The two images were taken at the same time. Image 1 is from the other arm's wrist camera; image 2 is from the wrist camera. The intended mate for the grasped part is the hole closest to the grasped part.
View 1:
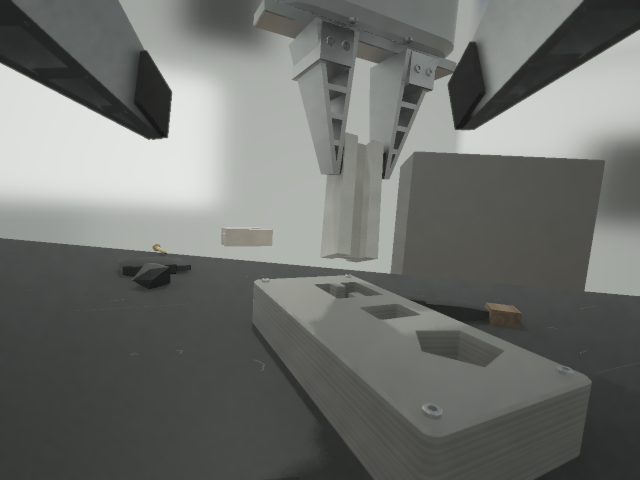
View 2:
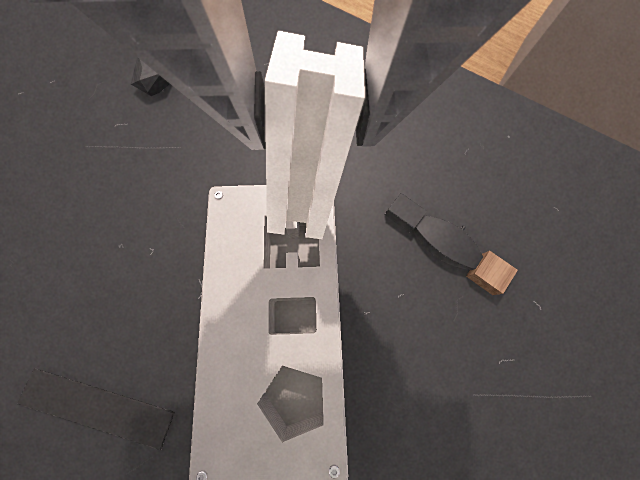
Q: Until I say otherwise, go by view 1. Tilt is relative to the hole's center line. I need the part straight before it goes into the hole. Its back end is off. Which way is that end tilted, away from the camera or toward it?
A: Away from the camera.
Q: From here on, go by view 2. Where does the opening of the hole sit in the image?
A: [291, 240]
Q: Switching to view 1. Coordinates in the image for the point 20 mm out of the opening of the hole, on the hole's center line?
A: [350, 251]
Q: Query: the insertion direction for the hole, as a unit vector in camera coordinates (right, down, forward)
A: [-0.07, 0.99, 0.12]
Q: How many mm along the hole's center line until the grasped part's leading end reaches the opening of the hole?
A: 15 mm
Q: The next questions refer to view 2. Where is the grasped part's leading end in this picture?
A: [297, 213]
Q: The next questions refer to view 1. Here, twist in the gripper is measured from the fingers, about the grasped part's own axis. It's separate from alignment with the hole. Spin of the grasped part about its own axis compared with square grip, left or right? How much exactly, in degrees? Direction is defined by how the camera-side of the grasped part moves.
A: Left, 5 degrees
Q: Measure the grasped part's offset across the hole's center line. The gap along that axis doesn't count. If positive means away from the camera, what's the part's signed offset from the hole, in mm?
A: +9 mm
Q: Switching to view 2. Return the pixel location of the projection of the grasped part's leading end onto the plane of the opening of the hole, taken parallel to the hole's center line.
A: [299, 224]
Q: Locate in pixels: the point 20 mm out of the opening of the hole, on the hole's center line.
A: [287, 227]
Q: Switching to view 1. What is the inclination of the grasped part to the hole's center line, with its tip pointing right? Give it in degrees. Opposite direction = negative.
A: 1
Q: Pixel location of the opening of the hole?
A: [347, 289]
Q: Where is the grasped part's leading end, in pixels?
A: [347, 258]
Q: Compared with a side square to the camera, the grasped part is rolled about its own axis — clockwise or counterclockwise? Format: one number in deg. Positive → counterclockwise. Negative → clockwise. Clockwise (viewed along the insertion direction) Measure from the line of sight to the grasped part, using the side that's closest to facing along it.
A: 26
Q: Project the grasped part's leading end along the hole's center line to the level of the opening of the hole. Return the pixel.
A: [345, 285]
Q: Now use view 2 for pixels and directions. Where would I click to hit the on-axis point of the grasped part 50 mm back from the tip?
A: [311, 113]
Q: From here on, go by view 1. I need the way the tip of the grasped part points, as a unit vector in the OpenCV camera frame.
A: [-0.08, 0.98, -0.19]
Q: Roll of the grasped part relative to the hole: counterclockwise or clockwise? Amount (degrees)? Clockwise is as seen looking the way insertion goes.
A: Clockwise, 6 degrees
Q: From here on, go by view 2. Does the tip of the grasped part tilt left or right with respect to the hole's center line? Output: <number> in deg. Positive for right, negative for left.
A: -12
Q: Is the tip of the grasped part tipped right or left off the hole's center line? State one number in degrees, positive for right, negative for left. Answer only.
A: -12
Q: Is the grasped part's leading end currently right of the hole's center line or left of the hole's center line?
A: Right
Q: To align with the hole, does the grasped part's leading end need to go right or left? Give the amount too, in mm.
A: Left, 6 mm
